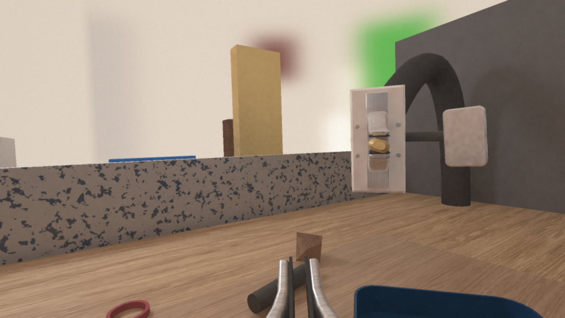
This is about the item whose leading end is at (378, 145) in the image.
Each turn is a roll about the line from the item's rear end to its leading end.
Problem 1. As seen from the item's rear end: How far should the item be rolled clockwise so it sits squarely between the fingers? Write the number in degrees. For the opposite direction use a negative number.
+17
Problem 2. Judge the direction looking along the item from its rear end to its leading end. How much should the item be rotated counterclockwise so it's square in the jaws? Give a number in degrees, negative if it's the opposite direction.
-17
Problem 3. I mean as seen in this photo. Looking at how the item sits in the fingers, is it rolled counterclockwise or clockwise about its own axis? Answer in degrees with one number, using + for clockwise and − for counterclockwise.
+17
